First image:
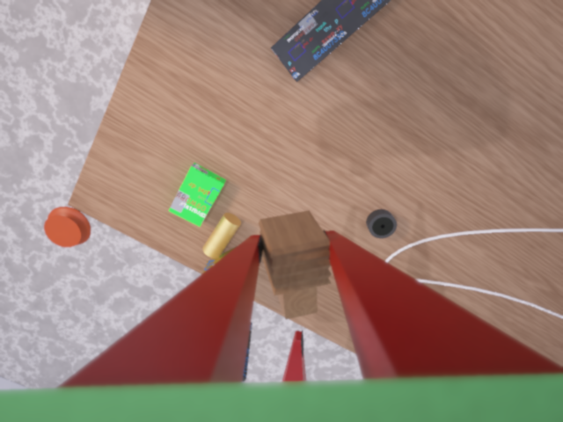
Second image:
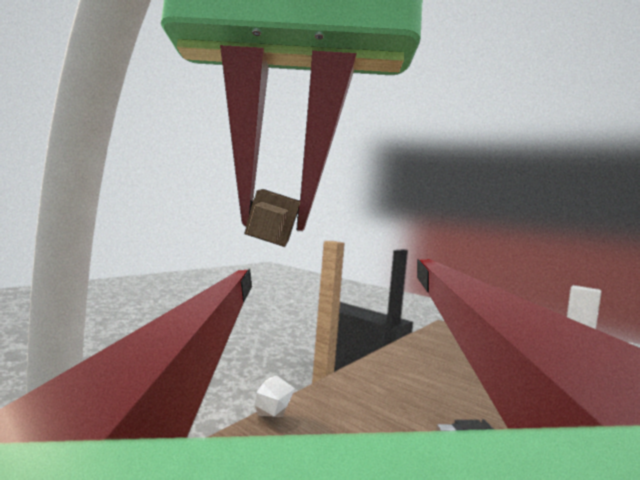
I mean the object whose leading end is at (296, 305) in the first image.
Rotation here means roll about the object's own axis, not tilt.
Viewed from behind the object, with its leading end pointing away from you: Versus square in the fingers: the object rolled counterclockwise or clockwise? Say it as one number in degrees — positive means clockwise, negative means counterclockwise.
-13.4
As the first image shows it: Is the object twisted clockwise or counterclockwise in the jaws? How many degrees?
13.4° counterclockwise
